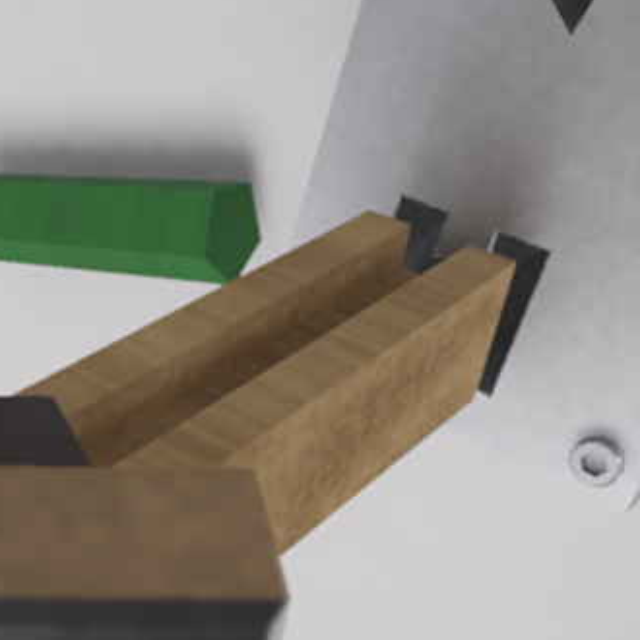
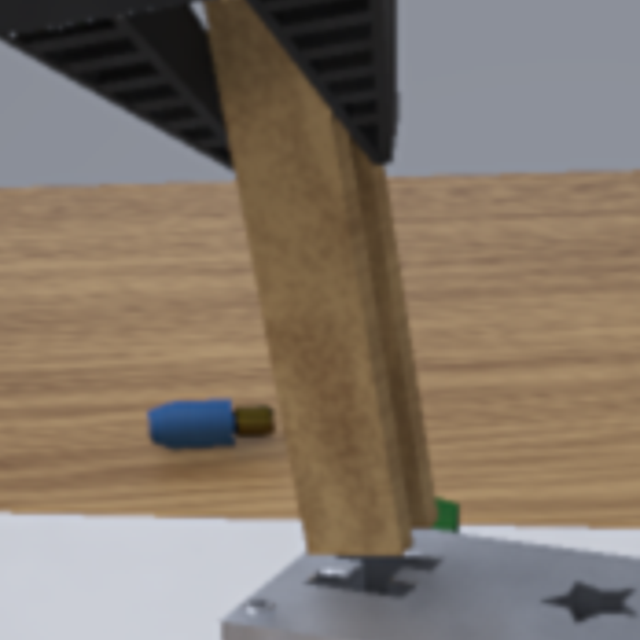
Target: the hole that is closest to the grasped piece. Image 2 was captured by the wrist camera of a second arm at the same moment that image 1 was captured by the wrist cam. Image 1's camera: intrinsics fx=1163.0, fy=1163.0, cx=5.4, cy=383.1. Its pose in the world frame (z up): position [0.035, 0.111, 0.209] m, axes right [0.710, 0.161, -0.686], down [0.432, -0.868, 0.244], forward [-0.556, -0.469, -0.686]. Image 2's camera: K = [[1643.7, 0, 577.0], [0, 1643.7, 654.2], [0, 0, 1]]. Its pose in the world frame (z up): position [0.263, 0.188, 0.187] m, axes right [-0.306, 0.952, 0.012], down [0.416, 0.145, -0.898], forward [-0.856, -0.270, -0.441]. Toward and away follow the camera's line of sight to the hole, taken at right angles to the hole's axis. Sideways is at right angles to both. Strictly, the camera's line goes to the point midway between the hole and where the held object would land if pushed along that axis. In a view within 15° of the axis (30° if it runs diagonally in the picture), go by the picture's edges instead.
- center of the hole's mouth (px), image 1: [444, 294]
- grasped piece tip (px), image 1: [421, 304]
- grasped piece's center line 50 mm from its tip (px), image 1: [197, 451]
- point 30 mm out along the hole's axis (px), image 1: [337, 343]
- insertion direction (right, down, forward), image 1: [0.69, -0.24, 0.69]
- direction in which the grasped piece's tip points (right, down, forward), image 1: [0.70, -0.35, 0.63]
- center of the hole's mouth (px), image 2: [375, 570]
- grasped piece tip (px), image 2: [374, 537]
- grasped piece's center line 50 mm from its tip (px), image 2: [331, 288]
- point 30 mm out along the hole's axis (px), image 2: [368, 428]
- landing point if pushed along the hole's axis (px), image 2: [375, 570]
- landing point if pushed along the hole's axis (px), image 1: [444, 294]

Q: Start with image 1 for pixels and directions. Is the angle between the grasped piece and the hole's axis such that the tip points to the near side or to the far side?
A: near side

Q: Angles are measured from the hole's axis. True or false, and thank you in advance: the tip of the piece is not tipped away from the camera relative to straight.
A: True

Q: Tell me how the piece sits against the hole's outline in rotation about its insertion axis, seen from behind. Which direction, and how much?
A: Counterclockwise, 2 degrees

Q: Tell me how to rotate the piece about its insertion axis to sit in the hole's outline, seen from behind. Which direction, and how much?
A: Clockwise, 2 degrees

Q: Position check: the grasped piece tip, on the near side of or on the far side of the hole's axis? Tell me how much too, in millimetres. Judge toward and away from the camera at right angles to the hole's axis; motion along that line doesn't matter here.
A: 0.0 mm

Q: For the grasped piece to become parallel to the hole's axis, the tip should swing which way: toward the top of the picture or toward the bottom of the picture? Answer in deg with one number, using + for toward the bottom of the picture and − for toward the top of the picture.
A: 5

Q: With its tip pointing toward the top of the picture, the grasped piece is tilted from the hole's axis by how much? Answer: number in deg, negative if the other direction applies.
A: 5

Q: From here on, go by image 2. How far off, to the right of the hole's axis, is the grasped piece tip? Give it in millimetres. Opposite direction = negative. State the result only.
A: 0.1

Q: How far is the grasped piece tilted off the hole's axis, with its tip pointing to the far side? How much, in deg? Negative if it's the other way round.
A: -3
